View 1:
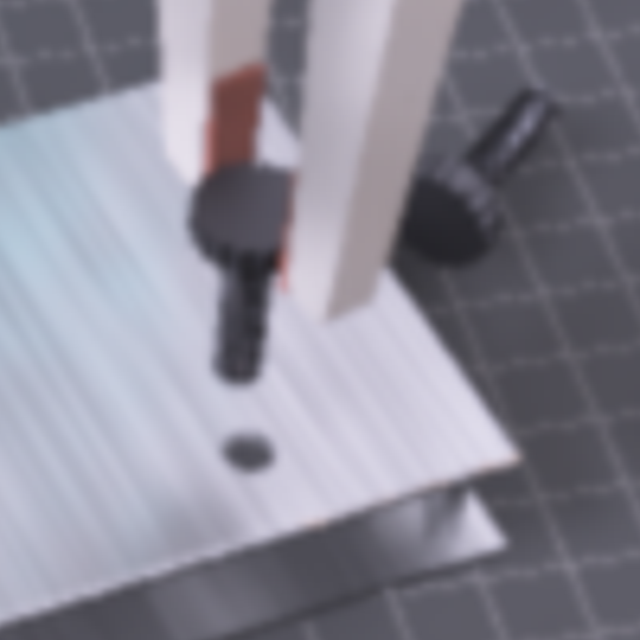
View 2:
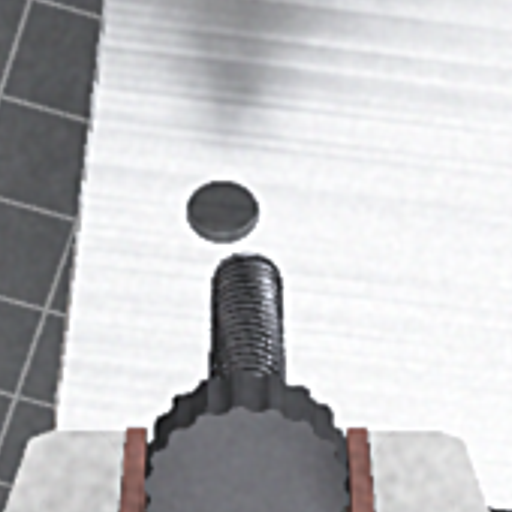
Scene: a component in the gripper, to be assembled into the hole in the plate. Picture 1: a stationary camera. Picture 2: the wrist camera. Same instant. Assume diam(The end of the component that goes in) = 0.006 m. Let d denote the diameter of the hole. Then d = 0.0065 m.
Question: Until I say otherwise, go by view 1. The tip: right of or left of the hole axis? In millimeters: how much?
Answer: 2.3 mm left
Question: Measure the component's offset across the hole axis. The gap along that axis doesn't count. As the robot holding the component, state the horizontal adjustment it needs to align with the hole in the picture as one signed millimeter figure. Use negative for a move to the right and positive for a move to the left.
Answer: -2.3 mm
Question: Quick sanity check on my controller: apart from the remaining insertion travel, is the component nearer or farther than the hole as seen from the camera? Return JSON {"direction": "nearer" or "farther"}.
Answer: {"direction": "farther"}
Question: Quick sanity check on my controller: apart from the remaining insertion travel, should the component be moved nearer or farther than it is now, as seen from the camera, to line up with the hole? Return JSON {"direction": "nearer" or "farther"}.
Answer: {"direction": "nearer"}
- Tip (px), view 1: (237, 370)
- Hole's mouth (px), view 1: (249, 451)
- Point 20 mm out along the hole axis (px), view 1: (262, 329)
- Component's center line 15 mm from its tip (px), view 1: (247, 275)
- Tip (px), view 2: (247, 280)
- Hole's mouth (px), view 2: (222, 212)
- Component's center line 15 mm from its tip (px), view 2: (247, 395)
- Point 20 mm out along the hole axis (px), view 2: (219, 351)
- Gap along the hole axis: 12.3 mm
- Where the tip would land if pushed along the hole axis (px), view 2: (247, 199)
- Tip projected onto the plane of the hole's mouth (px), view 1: (229, 444)
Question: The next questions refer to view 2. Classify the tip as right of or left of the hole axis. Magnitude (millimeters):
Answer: 2.1 mm right
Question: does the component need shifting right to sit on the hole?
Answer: no
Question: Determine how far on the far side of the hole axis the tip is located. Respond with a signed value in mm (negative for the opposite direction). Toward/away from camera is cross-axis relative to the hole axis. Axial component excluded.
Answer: -1.3
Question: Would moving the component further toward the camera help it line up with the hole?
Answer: No
